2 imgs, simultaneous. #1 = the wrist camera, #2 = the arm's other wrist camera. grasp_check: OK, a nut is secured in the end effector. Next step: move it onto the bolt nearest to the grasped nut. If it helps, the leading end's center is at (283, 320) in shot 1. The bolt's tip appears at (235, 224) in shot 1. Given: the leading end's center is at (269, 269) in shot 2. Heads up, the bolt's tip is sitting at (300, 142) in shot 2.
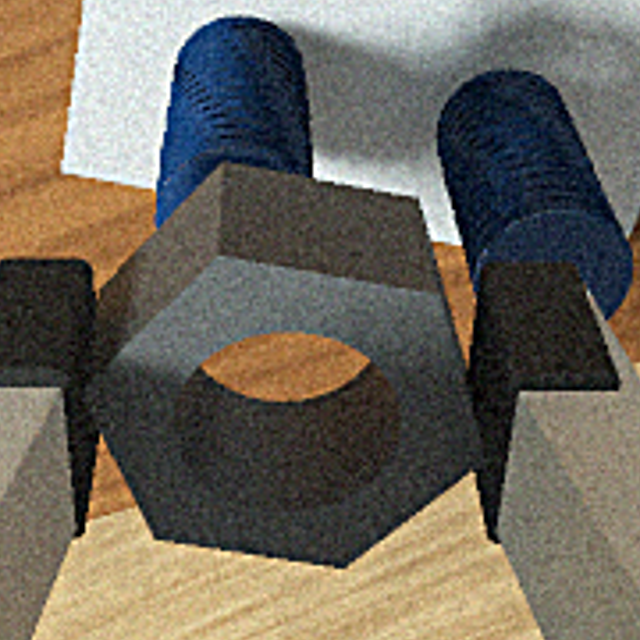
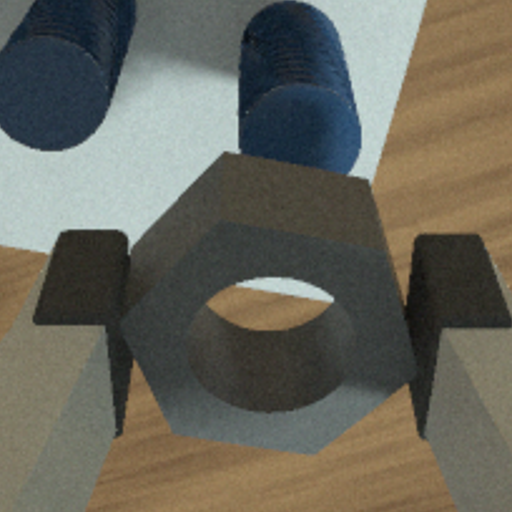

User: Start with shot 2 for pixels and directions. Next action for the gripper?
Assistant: Shift the nut 6 mm right and 5 mm towards the camera. Then slide it straight on.
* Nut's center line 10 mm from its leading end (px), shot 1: (285, 379)
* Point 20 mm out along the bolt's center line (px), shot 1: (232, 317)
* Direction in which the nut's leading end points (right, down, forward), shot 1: [0.02, -0.59, 0.81]
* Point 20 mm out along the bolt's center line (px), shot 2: (307, 206)
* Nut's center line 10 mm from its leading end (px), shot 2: (270, 314)
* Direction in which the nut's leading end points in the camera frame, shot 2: [0.02, -0.59, 0.81]
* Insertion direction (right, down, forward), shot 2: [0.02, -0.59, 0.81]
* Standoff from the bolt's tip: 28 mm
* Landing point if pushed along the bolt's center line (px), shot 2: (266, 171)
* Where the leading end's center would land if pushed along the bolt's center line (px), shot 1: (279, 186)
